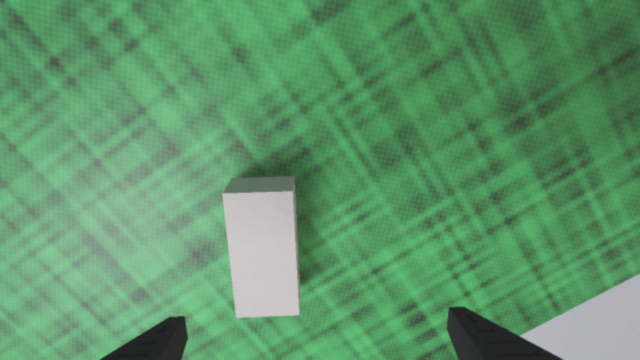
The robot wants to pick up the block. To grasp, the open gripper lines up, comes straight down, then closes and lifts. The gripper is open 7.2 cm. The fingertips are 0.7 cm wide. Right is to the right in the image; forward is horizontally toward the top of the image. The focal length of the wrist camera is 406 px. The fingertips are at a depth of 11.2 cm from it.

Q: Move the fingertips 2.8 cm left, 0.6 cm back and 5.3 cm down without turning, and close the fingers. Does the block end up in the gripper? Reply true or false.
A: true

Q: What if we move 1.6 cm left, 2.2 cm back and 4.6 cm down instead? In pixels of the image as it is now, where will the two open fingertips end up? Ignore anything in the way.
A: (185, 295) and (366, 289)

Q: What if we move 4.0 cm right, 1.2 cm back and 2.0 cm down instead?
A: (329, 315) and (544, 308)

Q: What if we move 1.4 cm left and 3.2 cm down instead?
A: (171, 266) and (377, 259)
